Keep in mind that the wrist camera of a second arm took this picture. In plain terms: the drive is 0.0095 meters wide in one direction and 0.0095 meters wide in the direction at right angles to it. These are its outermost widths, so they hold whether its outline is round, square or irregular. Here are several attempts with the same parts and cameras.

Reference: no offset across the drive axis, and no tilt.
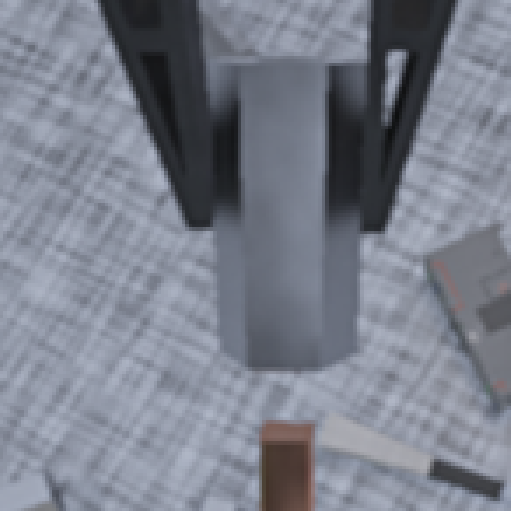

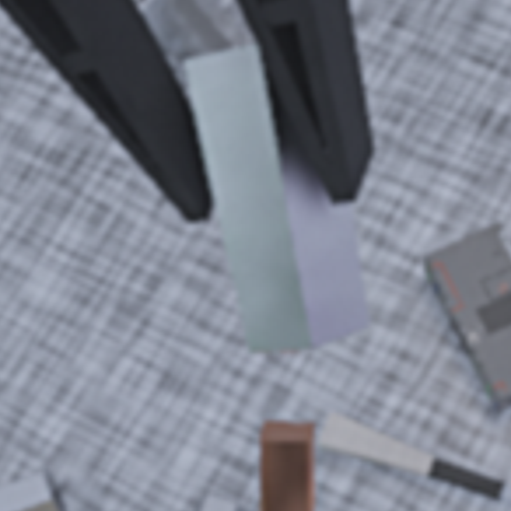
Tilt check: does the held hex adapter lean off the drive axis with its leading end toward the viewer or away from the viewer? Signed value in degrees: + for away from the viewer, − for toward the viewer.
-1
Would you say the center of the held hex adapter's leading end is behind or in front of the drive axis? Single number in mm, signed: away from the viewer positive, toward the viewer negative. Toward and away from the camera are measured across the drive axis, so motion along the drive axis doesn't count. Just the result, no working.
+3.8
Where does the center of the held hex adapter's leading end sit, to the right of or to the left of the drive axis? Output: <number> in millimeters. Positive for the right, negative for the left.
+3.1
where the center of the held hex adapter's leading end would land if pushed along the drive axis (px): (305, 422)

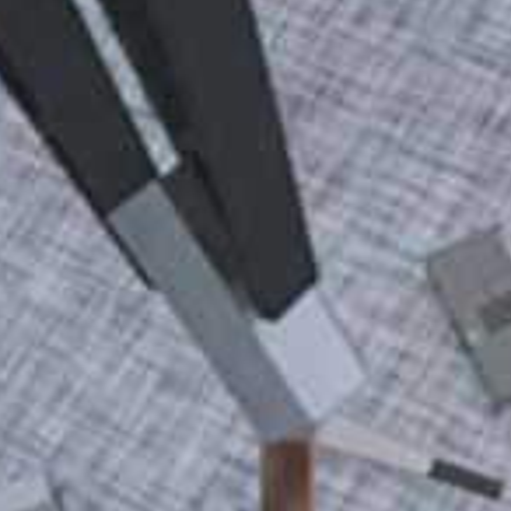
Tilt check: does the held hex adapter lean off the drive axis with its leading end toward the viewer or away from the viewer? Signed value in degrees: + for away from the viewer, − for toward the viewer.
-3
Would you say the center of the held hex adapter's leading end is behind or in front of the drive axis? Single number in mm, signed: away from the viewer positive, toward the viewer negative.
-1.5
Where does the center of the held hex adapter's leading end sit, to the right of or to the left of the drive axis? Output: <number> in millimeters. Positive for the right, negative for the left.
+4.7
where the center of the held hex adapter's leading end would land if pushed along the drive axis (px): (314, 434)
